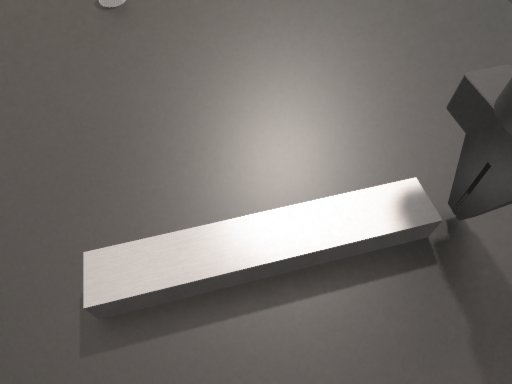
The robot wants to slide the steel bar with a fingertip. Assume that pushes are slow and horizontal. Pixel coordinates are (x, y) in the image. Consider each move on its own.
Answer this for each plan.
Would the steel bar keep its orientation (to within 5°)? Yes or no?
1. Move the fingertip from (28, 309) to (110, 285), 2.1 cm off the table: Yes
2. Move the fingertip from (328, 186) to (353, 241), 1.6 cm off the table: No
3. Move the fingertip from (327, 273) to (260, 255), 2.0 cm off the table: Yes
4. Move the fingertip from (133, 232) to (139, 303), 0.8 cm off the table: No
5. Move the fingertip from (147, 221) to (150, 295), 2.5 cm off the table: No
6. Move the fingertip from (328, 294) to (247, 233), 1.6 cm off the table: Yes
